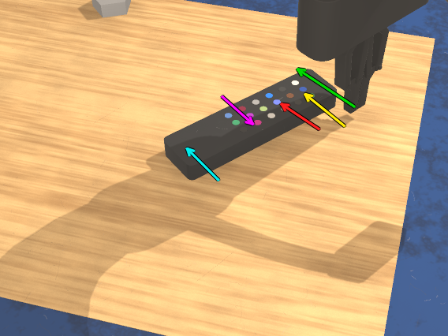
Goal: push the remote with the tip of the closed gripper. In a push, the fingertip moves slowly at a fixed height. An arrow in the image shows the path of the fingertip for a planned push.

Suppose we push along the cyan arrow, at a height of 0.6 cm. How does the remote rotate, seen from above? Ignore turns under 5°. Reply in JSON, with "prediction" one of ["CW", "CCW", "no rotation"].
{"prediction": "CW"}
